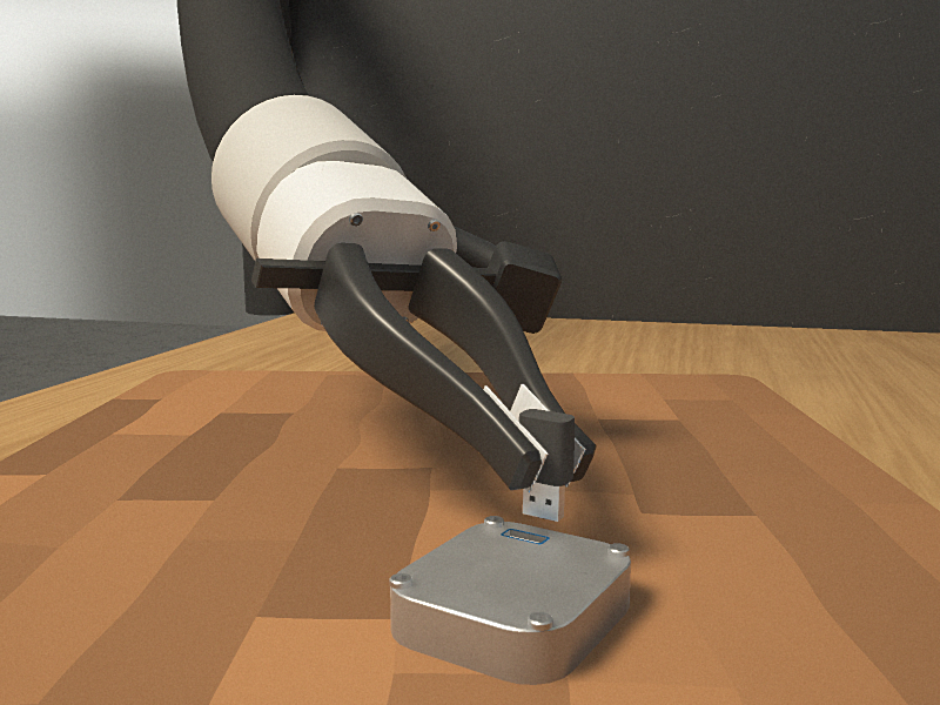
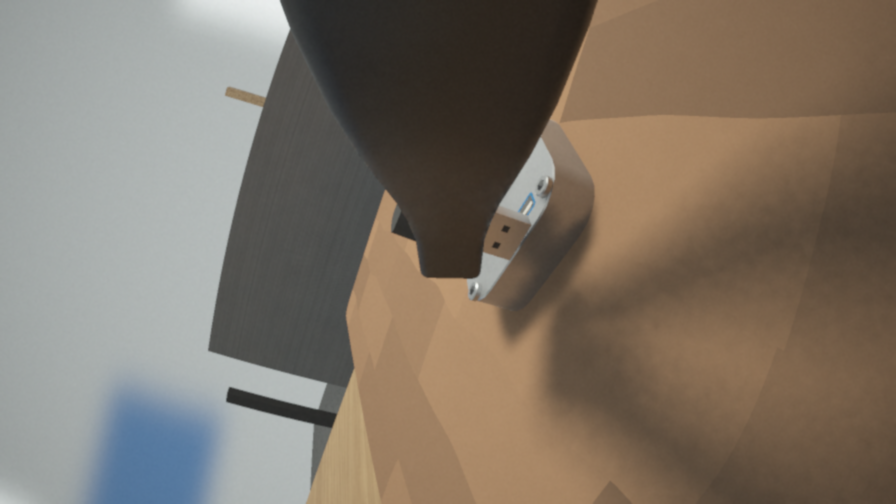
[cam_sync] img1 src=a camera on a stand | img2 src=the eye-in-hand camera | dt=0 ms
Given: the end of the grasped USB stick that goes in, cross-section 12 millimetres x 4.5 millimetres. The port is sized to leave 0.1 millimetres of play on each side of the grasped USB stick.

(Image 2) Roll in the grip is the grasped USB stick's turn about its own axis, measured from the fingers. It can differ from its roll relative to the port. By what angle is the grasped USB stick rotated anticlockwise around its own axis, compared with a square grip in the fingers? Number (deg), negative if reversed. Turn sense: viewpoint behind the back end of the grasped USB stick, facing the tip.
+25

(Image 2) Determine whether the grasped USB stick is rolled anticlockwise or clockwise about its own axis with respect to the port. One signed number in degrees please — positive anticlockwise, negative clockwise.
+2

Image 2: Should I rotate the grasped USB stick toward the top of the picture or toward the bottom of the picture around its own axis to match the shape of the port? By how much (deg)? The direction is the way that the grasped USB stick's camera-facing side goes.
down, 2°

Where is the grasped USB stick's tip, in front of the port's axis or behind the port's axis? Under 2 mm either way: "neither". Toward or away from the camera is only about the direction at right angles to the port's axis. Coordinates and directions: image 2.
in front

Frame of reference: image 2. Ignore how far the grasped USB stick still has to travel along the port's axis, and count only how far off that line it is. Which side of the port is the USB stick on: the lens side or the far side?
the lens side

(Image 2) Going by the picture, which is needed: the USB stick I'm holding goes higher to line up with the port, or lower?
higher

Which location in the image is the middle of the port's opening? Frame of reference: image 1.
[525, 536]

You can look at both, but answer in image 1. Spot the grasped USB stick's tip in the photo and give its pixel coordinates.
[542, 515]

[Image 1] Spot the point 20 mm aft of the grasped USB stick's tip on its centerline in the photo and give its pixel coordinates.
[545, 452]

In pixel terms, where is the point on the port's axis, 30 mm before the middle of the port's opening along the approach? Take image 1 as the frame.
[526, 437]

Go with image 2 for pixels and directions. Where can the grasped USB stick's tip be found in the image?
[519, 238]

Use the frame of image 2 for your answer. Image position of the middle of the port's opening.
[521, 216]

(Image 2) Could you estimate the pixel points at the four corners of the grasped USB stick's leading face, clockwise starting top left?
[528, 215], [532, 225], [510, 261], [507, 250]

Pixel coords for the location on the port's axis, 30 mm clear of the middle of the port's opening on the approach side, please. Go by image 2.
[420, 179]

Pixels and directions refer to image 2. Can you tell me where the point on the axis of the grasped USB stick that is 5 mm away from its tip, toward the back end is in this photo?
[502, 232]

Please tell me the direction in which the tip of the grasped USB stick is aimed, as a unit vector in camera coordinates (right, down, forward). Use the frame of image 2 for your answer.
[0.92, 0.27, 0.28]

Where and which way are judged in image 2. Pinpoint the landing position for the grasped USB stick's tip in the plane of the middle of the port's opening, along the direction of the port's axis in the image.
[528, 241]

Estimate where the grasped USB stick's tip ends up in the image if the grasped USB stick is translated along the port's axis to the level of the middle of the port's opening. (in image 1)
[542, 524]
